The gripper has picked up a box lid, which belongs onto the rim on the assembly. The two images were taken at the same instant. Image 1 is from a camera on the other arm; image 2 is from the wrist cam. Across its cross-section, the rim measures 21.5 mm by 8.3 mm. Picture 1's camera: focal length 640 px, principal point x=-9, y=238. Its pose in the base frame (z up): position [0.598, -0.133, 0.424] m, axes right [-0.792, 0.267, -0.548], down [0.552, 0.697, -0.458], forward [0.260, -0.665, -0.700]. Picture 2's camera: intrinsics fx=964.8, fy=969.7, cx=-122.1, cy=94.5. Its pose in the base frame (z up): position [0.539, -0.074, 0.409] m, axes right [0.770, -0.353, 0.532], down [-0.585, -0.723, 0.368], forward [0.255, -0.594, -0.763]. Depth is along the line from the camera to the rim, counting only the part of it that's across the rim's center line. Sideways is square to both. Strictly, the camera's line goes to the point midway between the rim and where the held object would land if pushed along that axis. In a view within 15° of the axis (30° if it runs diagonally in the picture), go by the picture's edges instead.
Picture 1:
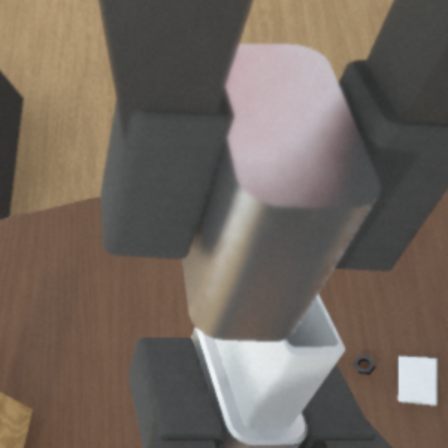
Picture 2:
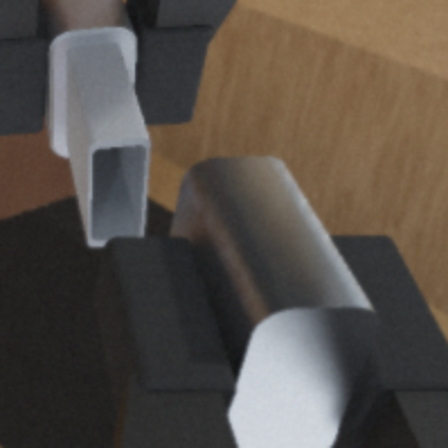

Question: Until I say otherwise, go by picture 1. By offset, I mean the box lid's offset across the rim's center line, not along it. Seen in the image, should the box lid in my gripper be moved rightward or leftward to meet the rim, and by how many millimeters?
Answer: Rightward, 9.6 mm
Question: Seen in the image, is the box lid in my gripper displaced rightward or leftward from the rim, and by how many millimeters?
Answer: Leftward, 9.6 mm
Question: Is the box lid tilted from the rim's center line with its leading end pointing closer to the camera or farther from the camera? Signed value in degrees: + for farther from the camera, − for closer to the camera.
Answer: 6
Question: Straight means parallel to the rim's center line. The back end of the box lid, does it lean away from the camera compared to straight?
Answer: No
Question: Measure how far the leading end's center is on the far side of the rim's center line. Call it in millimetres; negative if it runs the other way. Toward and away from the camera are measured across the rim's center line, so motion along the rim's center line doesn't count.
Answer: -7.1
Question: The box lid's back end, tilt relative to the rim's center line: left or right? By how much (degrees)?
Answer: 0°
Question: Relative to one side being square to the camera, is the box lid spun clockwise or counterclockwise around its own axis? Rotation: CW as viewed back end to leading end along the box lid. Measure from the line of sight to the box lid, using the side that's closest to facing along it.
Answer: counterclockwise
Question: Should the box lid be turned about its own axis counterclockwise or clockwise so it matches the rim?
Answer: counterclockwise
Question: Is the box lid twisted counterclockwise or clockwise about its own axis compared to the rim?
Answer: clockwise
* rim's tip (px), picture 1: x=291, y=294
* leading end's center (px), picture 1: x=230, y=258
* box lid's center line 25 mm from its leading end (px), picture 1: x=284, y=122
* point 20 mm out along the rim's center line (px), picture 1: x=344, y=198
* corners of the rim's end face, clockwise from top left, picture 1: x=242, y=243, x=292, y=242, x=348, y=353, x=289, y=355
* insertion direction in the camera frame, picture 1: [0.00, 0.69, 0.72]
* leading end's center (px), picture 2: x=219, y=233
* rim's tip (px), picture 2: x=117, y=195
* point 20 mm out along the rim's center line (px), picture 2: x=146, y=307
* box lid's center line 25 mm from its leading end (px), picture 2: x=291, y=384
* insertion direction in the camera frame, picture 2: [0.00, -0.64, 0.77]
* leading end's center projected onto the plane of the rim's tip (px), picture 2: x=202, y=186
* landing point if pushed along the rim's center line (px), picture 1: x=214, y=298
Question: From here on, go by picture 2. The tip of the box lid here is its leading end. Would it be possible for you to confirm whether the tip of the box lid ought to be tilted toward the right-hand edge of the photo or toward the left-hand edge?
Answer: It ought to be tilted toward the right-hand edge.
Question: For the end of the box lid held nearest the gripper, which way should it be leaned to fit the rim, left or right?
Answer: left
